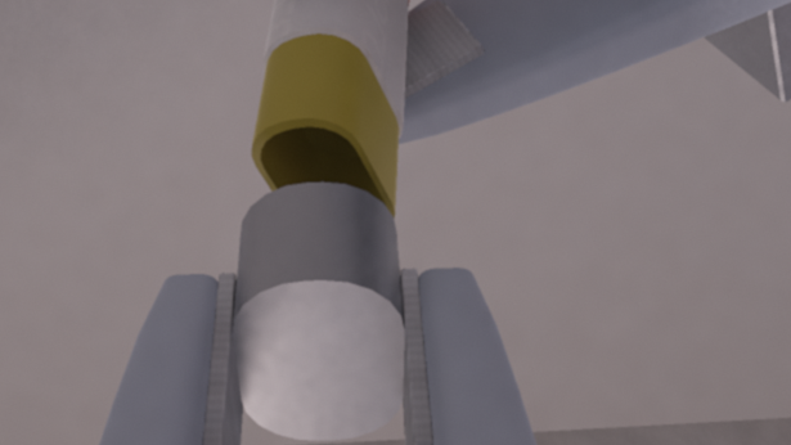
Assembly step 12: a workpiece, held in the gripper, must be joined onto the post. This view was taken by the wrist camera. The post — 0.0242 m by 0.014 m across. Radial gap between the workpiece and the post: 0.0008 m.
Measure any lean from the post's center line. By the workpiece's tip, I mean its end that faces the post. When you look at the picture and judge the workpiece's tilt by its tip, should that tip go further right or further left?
The tip should go further right.

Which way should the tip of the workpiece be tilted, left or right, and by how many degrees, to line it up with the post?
Right, 5 degrees

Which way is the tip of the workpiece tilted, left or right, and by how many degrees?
Left, 5 degrees

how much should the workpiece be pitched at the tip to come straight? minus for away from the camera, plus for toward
+6°

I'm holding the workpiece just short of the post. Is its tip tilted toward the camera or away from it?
Away from the camera.

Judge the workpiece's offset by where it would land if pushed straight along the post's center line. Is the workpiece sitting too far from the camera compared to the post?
Yes

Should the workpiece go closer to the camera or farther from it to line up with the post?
Closer

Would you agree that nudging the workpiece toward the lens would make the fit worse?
No

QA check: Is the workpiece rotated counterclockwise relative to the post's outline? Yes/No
No
